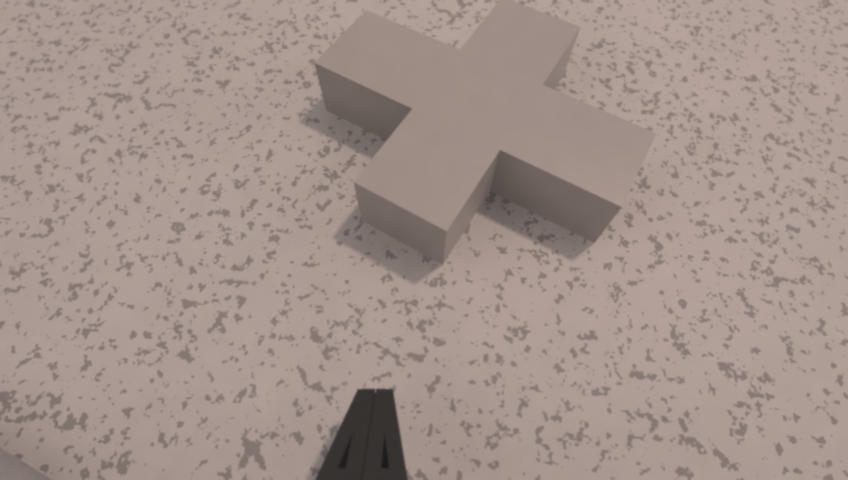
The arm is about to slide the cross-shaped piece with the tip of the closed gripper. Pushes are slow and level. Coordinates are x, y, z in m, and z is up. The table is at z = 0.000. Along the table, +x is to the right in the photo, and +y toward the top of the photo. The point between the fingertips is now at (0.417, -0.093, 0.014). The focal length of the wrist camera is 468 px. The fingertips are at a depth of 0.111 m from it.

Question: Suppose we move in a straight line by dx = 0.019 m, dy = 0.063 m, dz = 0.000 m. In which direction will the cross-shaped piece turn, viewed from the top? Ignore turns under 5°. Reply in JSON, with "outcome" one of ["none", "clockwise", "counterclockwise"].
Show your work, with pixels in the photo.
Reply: The push goes from (376, 408) to (450, 186).
In the photo, it goes mostly up.
The center of mass is at (474, 120). Projected to the push's height, it's at (475, 114).
The push's line passes through the center of mass.
Pushing up, through the center of mass, slides it with almost no turn.
Answer: {"outcome": "none"}

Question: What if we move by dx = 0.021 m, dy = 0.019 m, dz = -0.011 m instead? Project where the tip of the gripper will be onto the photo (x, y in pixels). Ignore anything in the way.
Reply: (457, 341)

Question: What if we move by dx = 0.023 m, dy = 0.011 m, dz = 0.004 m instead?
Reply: (473, 359)

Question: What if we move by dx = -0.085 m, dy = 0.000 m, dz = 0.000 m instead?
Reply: (12, 408)

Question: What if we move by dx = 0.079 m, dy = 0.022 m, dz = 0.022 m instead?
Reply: (734, 289)
